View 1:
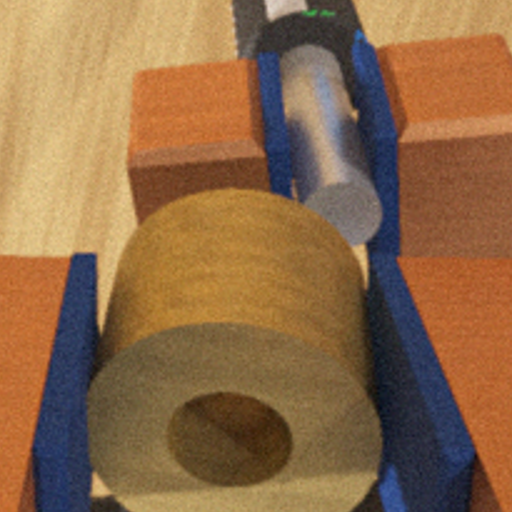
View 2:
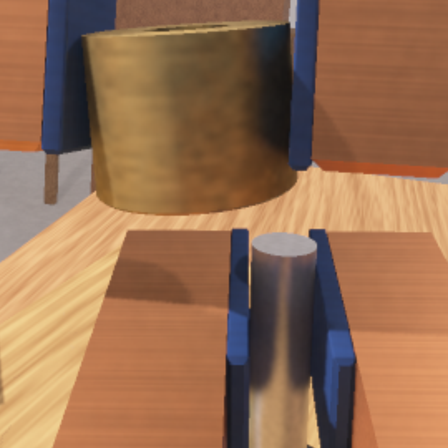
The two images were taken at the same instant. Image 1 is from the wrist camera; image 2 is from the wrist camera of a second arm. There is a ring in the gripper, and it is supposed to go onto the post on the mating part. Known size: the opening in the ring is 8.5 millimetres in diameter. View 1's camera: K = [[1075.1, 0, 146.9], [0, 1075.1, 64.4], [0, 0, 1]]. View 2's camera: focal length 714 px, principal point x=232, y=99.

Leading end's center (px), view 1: x=239, y=293
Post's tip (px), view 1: x=340, y=216
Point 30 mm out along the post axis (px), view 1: x=409, y=507
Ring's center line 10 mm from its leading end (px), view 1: x=233, y=381
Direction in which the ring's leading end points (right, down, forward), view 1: [0.12, -0.44, 0.89]
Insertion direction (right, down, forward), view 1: [0.03, -0.44, 0.90]
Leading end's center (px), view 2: x=197, y=185
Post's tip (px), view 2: x=284, y=243
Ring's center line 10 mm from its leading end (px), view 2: x=190, y=86
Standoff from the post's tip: 6.5 mm
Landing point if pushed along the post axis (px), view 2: x=196, y=247
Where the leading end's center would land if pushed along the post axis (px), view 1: x=235, y=244

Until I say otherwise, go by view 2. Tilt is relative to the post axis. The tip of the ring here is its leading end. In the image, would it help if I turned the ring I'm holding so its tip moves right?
No

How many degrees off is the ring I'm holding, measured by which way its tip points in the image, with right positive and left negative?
5.2°

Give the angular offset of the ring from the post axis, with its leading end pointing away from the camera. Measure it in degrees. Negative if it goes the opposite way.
-0.9

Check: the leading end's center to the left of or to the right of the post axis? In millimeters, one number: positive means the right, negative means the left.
-9.0

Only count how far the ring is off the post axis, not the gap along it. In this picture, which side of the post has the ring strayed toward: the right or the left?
It has strayed toward the left.

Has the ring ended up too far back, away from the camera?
No

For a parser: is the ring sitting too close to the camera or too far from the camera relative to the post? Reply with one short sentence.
It is too close to the camera.

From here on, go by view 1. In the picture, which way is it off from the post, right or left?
left
